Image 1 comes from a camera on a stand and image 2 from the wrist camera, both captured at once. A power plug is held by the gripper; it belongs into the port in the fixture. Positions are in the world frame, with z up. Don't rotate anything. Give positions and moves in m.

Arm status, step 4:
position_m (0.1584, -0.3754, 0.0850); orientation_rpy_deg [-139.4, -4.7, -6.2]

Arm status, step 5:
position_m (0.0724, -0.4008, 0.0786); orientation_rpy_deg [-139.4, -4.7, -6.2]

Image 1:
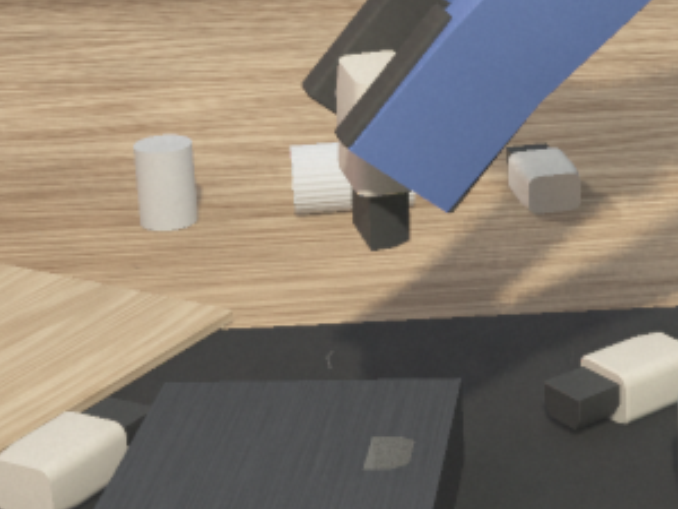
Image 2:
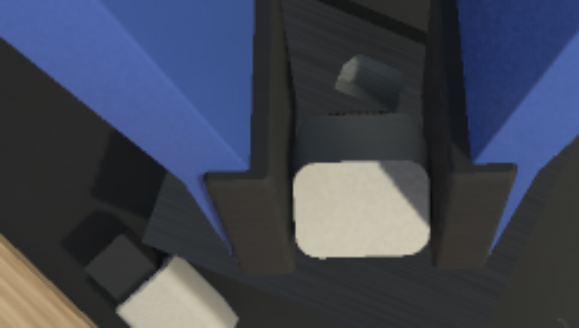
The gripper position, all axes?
(0.0724, -0.4008, 0.0786)
